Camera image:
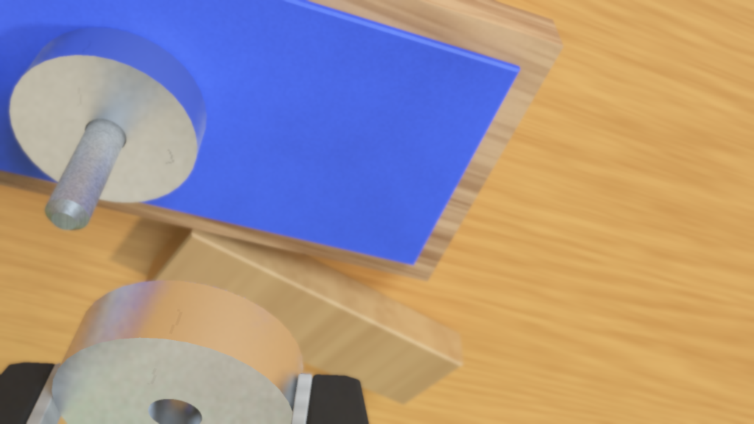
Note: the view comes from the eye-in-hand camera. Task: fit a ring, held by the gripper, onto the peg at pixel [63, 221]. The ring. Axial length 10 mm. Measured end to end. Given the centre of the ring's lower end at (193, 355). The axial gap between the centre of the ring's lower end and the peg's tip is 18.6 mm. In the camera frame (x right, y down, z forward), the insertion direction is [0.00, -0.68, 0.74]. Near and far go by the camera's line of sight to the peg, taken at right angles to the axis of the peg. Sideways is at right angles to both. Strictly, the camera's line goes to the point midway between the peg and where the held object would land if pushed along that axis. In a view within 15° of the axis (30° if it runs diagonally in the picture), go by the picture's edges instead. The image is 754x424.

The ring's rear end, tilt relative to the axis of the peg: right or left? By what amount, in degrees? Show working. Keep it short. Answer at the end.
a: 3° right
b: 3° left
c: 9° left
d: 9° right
Leading end at (193, 355)
10 mm back along its center line: (175, 413)
If it were straight, that would be at (179, 415)
The difference has a component of 4.1 px left
At about 7.23 px/mm, that's 4.1 / 7.23 = 0.6 mm
Its rear end leans asin(0.6 / 10) = 3° that way, so its leading end points right
=> b
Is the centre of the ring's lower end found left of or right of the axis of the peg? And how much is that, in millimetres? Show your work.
Leading end at (193, 355), peg at (63, 221)
Gap along the axis ≈ 18.6 mm
Pushed straight on, it lands at (214, 265)
Its miss has a component of 156.5 px right
Scale that way ≈ 6.31 px/mm
Offset = 156.5 / 6.31 = 24.8 mm
=> Right, 24.8 mm
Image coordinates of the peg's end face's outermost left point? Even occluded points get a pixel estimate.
(51, 217)
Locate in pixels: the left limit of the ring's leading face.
(81, 321)
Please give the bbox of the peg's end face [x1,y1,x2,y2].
[51, 212, 76, 230]
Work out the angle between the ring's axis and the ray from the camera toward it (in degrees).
55°
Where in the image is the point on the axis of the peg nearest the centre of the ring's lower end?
(19, 312)
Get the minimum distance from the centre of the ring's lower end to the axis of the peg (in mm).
24.8 mm
